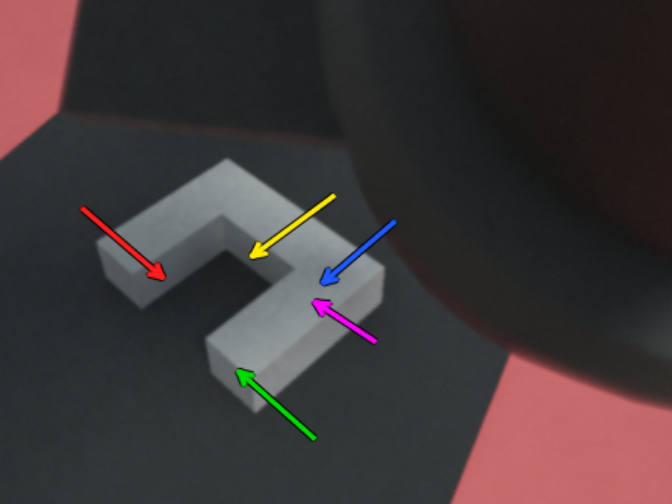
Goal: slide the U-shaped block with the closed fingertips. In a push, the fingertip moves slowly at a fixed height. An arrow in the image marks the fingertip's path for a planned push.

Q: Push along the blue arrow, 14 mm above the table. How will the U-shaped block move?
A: It slides, and turns clockwise by about 25° (seen from above).
